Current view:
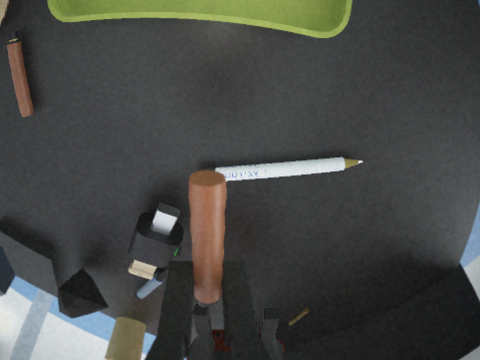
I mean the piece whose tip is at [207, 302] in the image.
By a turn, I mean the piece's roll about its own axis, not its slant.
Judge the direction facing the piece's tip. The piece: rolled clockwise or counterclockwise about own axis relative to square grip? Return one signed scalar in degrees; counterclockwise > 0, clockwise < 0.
-9
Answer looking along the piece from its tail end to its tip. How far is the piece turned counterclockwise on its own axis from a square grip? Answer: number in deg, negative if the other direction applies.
9
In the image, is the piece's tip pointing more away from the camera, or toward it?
away
